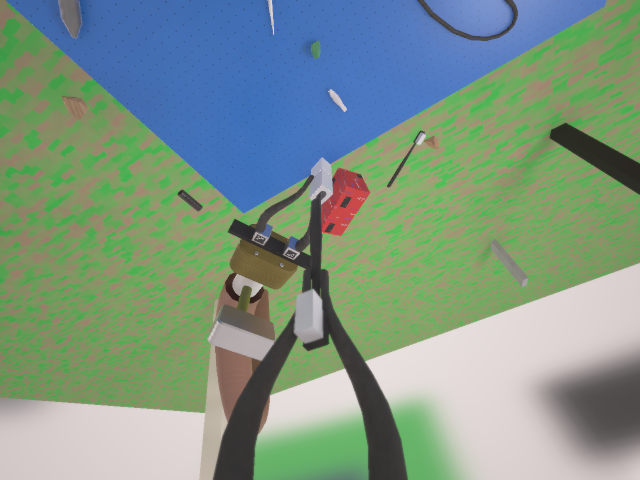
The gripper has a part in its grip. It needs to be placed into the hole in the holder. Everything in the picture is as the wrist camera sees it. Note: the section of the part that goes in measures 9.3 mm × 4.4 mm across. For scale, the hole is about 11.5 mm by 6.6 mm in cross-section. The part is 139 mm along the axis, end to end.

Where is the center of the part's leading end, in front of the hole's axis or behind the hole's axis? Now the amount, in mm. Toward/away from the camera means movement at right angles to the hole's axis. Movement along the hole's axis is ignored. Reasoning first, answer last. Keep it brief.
Leading end at (315, 199), hole at (321, 195)
Gap along the axis ≈ 13.3 mm
Pushed straight in, it lands at (316, 192)
Its miss has a component of 3.4 px toward the viewer
Scale that way ≈ 1.0 px/mm
Offset = 3.4 / 1.0 = 3.4 mm
So: 3.4 mm in front
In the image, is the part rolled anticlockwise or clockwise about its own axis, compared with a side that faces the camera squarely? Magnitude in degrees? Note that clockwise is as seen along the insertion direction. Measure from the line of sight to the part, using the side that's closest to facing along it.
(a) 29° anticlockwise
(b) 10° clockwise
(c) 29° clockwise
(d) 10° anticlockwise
a
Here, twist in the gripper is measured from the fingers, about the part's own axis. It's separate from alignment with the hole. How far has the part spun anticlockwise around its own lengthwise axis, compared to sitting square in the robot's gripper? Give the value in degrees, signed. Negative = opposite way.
+30
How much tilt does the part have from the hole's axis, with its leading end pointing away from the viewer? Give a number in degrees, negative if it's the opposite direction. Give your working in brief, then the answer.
Leading end at (315, 199)
50 mm back along its center line: (315, 231)
If it were straight, that would be at (314, 233)
The difference has a component of 1.1 px toward the viewer
At about 1.16 px/mm, that's 1.1 / 1.16 = 0.9 mm
Its back end leans asin(0.9 / 50) = 1° that way, so its leading end points away from the viewer
So: +1
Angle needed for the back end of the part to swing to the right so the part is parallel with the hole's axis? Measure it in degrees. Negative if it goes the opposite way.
-1
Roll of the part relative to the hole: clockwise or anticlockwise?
Clockwise
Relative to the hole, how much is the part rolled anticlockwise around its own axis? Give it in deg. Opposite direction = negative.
-21
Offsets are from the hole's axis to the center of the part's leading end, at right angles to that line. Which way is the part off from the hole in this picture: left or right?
left
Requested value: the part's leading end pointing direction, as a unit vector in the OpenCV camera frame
[-0.01, -0.58, 0.81]
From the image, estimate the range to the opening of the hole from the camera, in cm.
24.3 cm
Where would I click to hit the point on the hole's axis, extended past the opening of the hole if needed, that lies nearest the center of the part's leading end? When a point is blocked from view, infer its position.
(320, 203)
